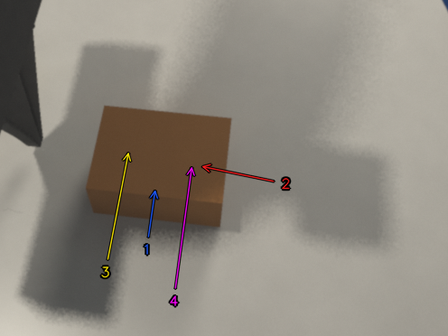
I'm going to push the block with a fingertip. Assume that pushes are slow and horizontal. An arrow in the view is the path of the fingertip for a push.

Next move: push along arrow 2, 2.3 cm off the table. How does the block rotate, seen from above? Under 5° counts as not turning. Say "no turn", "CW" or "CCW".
no turn

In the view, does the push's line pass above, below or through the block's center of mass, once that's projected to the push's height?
Through it

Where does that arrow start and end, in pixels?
From (273, 181) to (202, 166)
